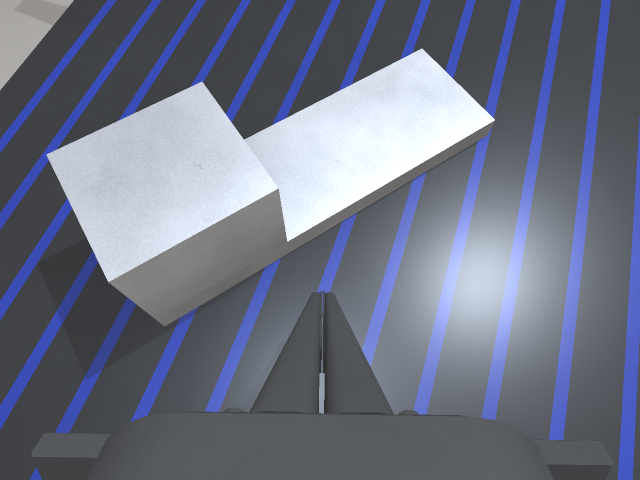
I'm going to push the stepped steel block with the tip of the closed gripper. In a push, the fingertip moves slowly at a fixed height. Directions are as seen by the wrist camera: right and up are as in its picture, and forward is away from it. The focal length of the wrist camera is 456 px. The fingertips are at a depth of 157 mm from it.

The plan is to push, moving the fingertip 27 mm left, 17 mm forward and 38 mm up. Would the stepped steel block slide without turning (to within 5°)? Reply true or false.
true
